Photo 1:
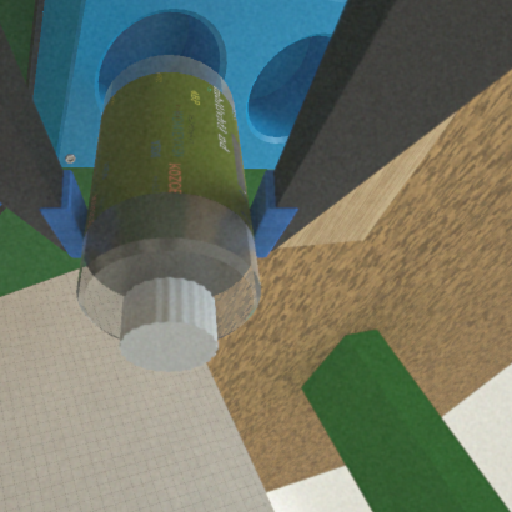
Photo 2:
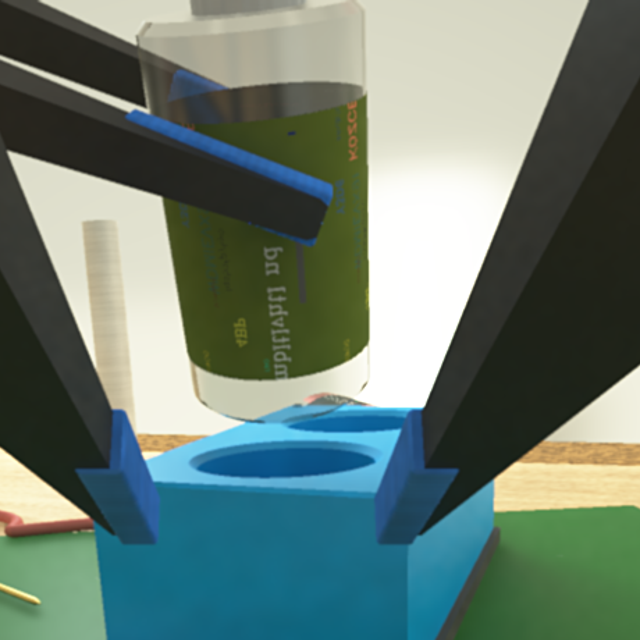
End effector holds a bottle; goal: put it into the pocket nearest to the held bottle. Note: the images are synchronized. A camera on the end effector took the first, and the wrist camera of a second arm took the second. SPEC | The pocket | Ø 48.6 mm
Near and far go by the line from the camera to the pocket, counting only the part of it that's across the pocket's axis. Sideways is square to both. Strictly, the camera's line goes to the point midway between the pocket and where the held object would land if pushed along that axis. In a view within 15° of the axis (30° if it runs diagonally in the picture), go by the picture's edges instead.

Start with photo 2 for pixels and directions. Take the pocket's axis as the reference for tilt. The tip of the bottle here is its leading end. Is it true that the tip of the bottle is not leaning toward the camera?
Yes
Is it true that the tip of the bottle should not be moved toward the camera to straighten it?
No
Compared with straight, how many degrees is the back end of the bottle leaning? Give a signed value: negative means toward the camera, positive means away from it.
-20°
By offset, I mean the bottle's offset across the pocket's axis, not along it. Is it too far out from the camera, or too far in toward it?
Too far in toward the camera, 5 mm.
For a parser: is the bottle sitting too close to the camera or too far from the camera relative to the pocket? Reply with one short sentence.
It is too close to the camera.
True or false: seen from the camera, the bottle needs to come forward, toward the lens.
False
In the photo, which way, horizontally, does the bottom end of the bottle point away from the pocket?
Right
